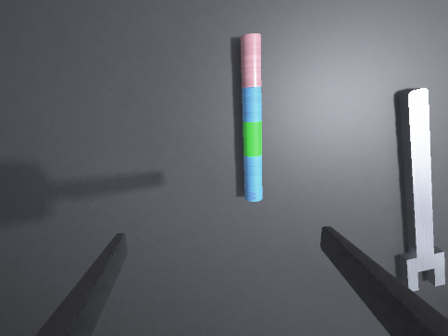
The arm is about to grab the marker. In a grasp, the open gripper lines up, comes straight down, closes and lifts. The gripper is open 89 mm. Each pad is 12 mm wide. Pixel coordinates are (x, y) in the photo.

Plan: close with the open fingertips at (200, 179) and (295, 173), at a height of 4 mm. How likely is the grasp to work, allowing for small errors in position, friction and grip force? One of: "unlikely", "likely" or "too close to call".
likely
